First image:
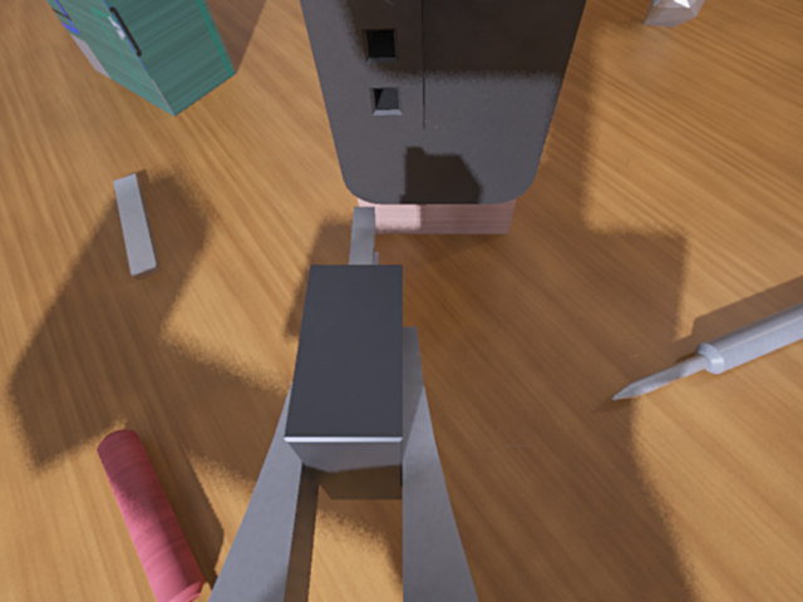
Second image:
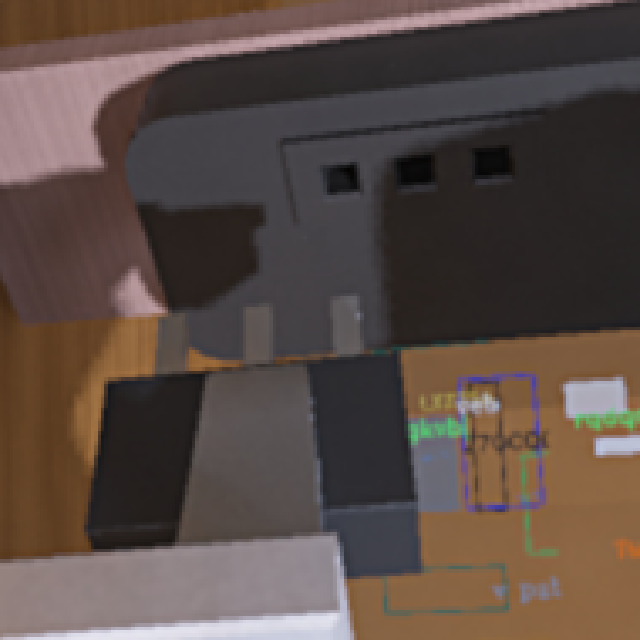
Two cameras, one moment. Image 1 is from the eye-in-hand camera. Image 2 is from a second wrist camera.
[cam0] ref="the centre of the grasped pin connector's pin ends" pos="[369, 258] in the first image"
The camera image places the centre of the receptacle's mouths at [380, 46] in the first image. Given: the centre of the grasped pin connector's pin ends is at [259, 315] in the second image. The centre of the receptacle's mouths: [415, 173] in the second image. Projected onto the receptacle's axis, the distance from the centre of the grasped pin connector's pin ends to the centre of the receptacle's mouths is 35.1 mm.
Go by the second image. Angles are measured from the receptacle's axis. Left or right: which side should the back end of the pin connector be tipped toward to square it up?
Left
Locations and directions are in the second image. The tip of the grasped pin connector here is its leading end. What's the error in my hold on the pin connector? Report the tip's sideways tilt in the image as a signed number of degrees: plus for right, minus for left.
-6°
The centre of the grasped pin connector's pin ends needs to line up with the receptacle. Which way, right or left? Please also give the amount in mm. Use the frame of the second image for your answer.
right, 21.1 mm
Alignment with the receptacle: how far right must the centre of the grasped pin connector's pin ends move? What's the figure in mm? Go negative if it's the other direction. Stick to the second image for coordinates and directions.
21.1
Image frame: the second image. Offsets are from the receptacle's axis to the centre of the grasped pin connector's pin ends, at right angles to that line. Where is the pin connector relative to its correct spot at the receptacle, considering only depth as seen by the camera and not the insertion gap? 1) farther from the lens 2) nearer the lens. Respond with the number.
1
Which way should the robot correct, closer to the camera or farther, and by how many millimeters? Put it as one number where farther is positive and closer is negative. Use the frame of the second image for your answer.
-2.6 mm
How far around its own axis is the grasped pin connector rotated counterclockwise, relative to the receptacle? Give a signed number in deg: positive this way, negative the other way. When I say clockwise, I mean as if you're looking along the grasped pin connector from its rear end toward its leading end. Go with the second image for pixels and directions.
-3
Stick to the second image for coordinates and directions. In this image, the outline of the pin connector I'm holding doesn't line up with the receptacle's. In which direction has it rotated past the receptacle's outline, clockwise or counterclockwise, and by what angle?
Clockwise, 3°.
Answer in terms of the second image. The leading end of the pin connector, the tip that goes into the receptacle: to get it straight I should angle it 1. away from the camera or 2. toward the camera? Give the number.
1
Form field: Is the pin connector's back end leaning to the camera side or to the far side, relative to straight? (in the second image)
The back end leans 2° to the far side.
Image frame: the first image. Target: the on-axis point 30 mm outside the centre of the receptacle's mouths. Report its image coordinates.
[368, 156]
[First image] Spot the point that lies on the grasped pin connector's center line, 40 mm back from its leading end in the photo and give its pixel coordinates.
[357, 469]
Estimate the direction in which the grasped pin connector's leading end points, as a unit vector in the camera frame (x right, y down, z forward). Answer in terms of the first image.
[0.00, -0.83, 0.56]
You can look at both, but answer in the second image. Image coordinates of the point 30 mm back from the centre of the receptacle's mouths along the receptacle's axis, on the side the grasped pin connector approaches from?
[414, 290]
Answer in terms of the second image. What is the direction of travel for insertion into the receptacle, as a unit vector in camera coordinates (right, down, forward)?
[0.10, -0.69, 0.72]
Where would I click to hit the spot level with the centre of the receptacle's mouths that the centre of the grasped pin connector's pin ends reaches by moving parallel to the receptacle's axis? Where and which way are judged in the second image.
[281, 177]
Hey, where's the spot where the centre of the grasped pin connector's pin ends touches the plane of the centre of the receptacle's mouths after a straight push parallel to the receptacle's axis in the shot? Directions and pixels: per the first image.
[381, 136]
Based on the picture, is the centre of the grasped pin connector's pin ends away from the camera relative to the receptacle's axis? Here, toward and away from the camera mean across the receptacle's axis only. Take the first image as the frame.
yes
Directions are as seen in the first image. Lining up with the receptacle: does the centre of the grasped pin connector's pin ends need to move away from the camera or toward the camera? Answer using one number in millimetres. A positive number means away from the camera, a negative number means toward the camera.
-21.2
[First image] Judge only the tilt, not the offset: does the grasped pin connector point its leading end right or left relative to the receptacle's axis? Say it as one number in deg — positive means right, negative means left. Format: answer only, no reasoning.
-2
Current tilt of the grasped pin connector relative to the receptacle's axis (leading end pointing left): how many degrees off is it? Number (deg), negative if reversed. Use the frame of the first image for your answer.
2
